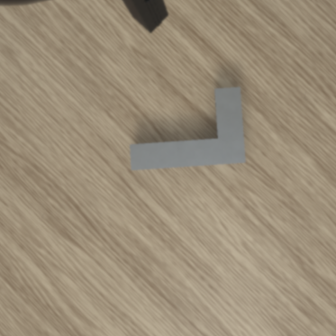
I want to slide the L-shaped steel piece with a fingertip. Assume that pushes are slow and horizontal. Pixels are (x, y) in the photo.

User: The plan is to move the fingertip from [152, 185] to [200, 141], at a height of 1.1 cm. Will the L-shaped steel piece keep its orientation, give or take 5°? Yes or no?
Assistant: No
